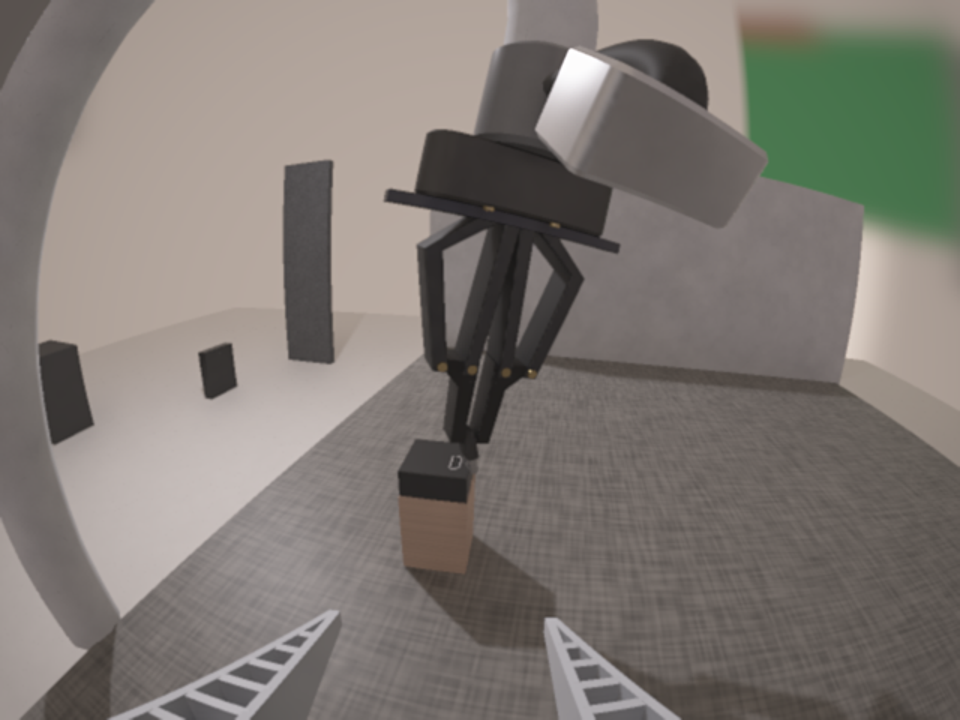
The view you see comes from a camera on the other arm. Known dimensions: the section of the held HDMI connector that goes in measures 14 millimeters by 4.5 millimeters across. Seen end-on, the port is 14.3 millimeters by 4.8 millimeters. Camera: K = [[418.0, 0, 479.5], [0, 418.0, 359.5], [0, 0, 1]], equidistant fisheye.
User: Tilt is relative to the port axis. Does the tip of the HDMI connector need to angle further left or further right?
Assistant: Further left
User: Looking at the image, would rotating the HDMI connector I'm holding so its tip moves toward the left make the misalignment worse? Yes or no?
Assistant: No
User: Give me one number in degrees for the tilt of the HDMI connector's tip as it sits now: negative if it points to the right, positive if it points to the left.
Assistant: -11.1°
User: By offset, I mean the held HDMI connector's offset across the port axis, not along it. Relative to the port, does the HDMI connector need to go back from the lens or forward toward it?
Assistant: Back from the lens, 13.9 mm.
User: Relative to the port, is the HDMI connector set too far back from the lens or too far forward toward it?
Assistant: Too far forward toward the lens, 13.9 mm.
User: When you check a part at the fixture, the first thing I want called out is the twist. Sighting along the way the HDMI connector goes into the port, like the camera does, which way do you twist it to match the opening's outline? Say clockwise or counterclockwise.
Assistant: clockwise
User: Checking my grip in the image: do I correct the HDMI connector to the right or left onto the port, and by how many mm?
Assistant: Left, 9.6 mm
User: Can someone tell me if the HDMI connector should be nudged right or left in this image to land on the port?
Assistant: It should be nudged left.
